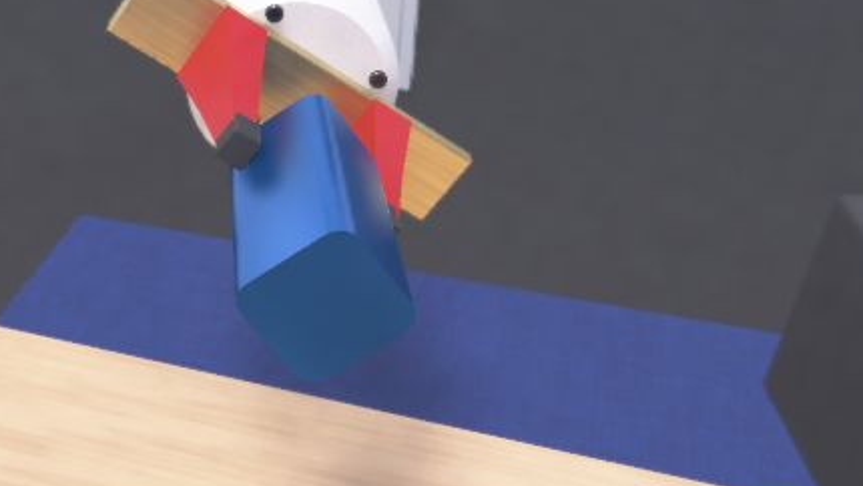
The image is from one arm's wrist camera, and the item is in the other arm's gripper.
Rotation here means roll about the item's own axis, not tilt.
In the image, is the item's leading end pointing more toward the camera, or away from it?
Toward
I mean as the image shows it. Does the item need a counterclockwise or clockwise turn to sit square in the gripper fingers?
Counterclockwise
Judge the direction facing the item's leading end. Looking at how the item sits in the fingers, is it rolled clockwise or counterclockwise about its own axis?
Clockwise
